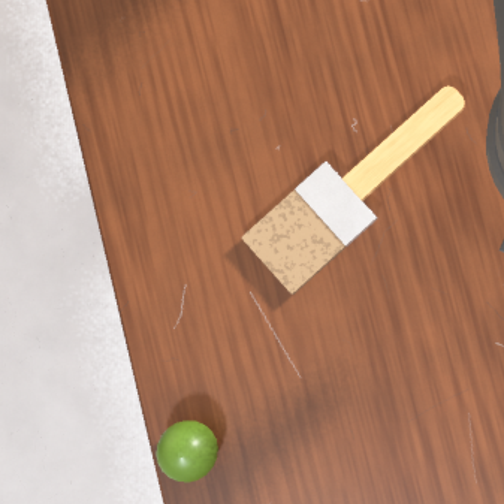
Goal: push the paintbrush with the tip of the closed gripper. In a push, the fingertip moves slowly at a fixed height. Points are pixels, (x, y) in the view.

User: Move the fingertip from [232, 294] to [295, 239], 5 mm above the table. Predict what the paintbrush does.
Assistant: It slides along with almost no turn.
